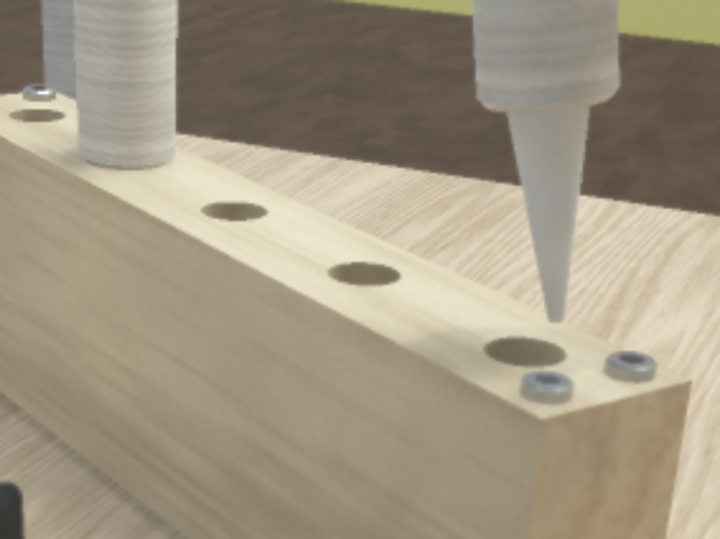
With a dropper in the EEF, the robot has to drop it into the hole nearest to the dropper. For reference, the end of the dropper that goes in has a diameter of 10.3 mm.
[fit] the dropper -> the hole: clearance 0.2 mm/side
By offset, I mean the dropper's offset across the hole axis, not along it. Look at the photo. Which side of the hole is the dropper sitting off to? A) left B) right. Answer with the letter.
B
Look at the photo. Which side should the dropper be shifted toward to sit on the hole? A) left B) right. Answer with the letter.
A
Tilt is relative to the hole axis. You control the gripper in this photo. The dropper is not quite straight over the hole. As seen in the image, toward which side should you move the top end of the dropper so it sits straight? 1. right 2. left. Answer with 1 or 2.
1
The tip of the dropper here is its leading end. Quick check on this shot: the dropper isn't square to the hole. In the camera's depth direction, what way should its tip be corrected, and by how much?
Away from the camera, 2°
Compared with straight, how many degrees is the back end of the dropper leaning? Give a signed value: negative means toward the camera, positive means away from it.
+2°
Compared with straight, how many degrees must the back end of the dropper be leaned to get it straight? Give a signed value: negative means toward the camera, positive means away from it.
-2°
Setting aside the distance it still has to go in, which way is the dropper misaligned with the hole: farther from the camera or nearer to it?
Farther
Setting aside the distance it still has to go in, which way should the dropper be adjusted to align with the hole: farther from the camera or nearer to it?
Nearer
